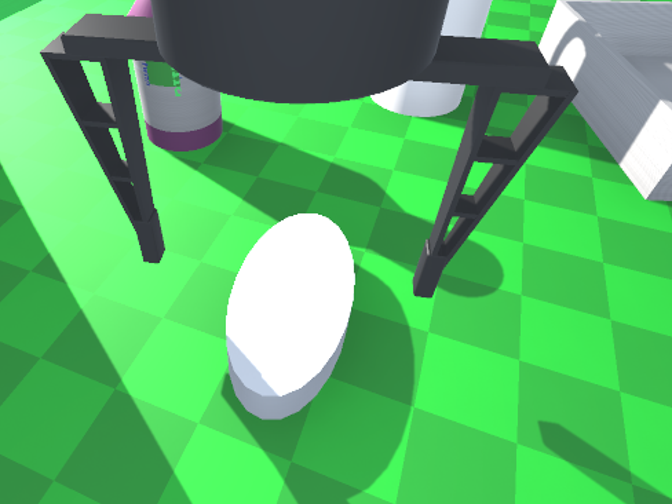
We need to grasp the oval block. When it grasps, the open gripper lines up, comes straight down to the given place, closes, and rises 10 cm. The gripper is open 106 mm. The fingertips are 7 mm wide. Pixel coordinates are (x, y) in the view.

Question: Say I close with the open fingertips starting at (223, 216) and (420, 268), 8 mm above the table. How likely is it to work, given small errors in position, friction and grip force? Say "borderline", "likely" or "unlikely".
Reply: borderline
